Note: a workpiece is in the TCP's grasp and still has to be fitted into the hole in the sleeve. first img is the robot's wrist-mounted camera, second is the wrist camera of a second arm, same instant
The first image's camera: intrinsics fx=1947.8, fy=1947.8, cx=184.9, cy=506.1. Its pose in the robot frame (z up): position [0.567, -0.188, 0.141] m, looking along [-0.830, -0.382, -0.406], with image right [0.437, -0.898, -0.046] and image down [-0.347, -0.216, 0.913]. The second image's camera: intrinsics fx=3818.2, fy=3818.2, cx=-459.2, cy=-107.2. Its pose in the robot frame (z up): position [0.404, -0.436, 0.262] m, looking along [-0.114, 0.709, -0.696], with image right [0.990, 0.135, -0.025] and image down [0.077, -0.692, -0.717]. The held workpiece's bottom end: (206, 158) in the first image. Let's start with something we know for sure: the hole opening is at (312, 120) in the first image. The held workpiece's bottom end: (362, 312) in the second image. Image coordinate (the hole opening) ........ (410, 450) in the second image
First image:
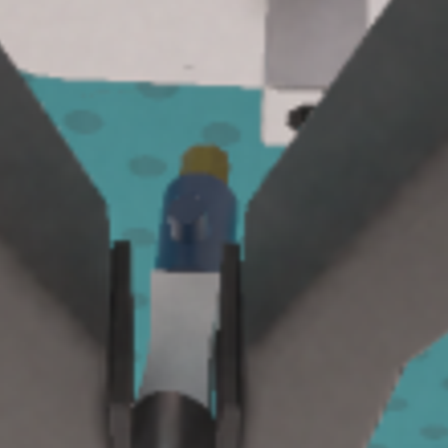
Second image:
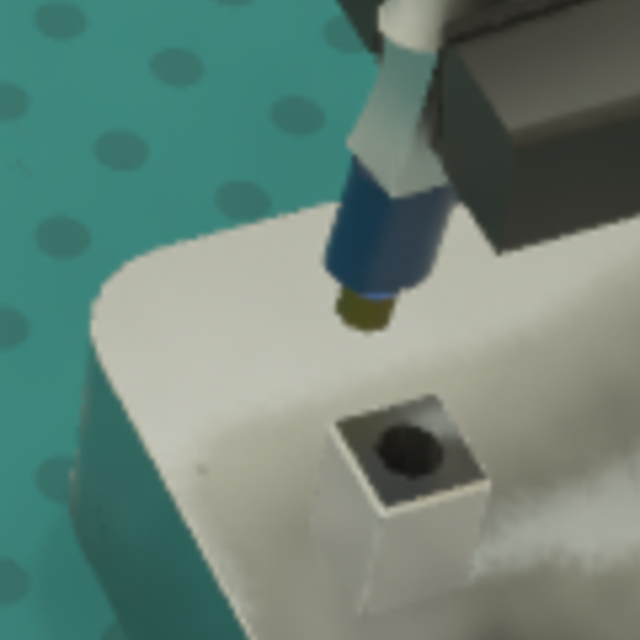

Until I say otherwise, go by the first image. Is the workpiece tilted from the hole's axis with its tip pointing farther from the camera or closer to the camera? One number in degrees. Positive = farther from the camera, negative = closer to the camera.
7

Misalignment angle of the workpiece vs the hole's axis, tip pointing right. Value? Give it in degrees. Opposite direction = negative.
3
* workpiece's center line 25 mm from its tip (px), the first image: (180, 388)
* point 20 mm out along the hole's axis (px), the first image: (308, 313)
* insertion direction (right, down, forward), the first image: [0.05, -0.91, 0.41]
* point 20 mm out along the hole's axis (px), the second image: (448, 273)
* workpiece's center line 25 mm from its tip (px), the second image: (440, 61)
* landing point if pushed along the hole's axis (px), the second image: (354, 354)
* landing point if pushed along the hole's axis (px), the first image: (208, 114)
